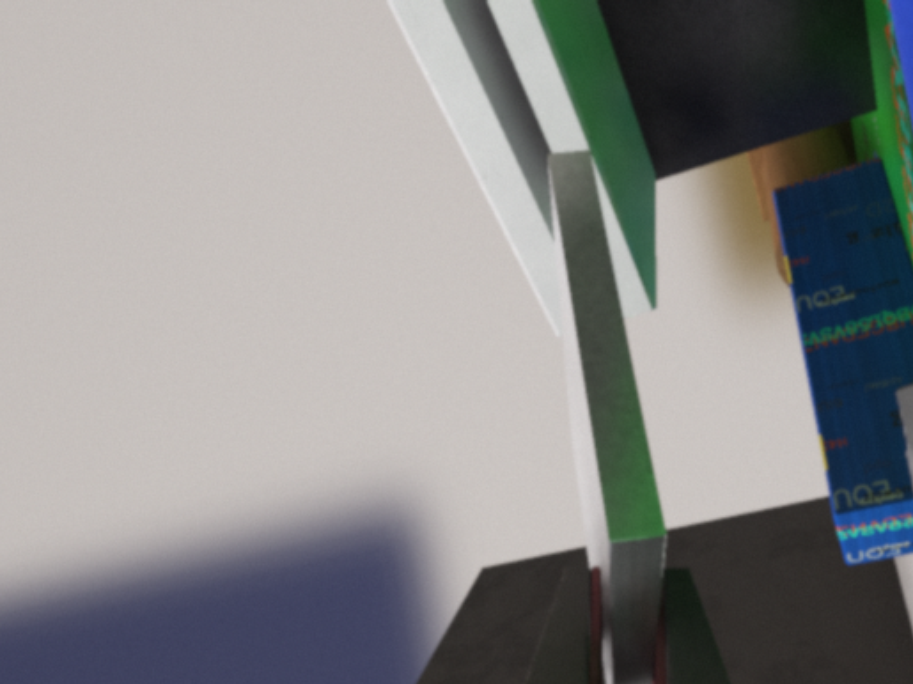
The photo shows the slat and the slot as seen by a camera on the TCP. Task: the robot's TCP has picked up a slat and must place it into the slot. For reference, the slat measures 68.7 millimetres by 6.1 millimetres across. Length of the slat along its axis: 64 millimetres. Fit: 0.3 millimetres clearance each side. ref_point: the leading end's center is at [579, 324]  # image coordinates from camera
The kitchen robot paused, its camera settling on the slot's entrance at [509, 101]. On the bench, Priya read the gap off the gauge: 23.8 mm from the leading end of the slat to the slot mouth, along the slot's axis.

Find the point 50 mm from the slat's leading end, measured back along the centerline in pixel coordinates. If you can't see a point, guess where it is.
[619, 573]

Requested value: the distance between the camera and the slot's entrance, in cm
16.3 cm

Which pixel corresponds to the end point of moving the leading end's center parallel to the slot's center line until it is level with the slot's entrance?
[585, 248]

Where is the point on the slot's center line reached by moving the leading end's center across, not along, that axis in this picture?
[493, 172]

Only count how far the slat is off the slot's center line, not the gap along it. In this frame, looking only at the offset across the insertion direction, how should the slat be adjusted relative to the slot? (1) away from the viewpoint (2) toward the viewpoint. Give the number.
2

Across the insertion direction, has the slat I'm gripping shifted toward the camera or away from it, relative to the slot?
It has shifted away from the camera.

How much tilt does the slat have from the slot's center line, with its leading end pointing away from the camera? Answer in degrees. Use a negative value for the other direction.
-6.9

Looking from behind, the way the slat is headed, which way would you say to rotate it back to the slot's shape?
Counterclockwise.

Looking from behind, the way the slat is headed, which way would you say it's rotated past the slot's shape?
Clockwise.

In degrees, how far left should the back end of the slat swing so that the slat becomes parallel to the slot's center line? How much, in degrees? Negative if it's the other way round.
10.9

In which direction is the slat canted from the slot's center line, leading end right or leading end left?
Left
